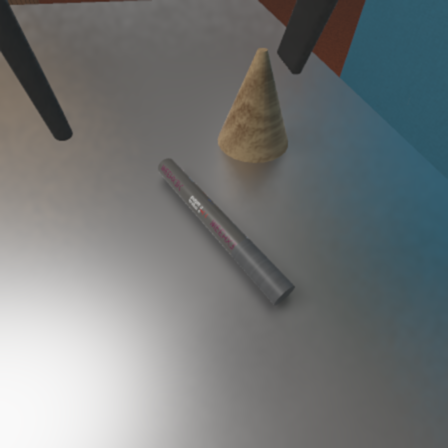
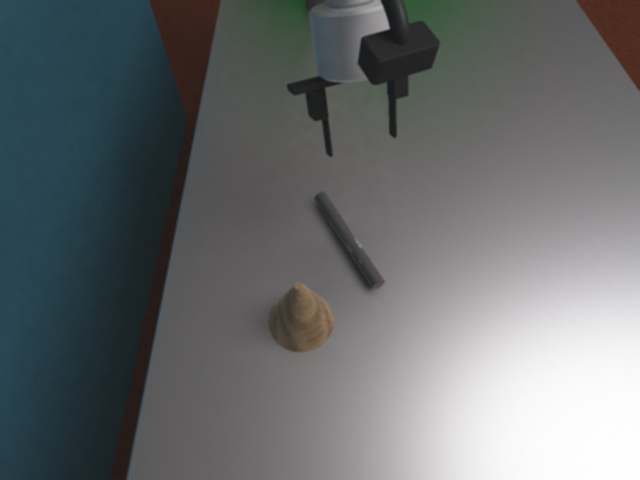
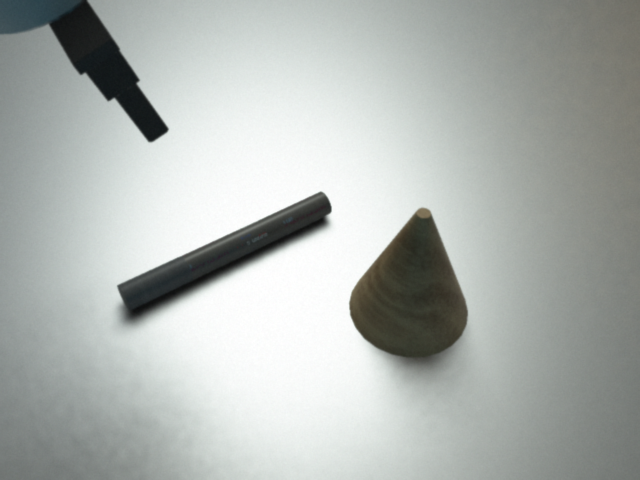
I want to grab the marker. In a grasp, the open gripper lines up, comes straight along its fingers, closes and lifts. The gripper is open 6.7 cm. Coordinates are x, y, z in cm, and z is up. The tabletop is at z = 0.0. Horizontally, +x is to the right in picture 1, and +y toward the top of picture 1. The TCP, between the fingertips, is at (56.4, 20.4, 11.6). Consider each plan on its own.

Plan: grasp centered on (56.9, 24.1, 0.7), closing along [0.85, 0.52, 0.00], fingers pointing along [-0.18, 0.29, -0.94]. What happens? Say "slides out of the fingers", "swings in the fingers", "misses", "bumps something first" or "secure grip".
secure grip

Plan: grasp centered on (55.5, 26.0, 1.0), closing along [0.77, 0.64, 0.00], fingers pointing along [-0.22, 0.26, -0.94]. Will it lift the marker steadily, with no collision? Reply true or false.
true

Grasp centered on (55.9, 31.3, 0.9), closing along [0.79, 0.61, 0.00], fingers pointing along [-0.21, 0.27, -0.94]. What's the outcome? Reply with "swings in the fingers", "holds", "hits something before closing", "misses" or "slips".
hits something before closing

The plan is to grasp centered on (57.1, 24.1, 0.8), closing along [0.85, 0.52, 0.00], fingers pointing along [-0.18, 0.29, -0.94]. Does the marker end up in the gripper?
Yes

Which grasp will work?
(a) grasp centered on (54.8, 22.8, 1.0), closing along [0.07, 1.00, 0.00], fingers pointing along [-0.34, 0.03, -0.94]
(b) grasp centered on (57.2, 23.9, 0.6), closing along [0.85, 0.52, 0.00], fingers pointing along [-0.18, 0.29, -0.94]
(b)
